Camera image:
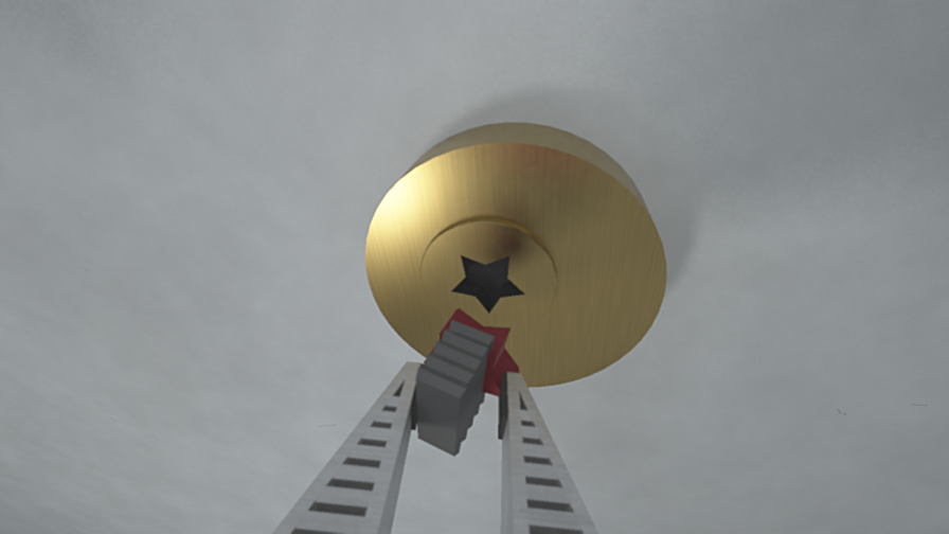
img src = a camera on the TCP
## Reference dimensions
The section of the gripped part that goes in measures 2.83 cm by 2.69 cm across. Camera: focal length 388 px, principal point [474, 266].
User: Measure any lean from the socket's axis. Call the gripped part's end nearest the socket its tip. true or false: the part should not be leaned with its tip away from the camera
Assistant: false
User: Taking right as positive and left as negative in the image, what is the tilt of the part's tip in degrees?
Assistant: 14°
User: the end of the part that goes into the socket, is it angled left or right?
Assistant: right
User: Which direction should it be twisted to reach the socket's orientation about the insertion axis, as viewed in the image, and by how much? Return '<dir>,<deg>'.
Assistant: counterclockwise,10
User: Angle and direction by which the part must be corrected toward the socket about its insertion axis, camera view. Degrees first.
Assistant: 10° counterclockwise
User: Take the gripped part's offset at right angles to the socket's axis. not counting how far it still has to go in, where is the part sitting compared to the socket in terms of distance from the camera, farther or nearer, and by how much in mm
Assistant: farther, 2.0 mm
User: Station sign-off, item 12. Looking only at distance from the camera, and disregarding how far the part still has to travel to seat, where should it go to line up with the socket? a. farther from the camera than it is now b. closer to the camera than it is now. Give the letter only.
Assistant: b
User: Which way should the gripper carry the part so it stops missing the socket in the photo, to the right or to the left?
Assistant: It should carry it to the left.
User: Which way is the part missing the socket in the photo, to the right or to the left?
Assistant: It's missing it to the right.
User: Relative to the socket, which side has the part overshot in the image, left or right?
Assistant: Right
